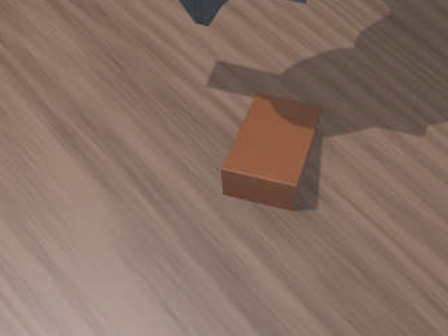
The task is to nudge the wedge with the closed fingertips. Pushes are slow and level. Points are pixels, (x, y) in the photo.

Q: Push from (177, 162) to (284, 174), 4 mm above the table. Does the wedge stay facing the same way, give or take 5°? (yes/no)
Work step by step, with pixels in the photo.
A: In the photo, it goes mostly right.
The center of mass is at (270, 156). Projected to the push's height, it's at (270, 161).
The push's line passes below the center of mass.
Pushing right, below the center of mass, turns it counterclockwise.
Answer: no
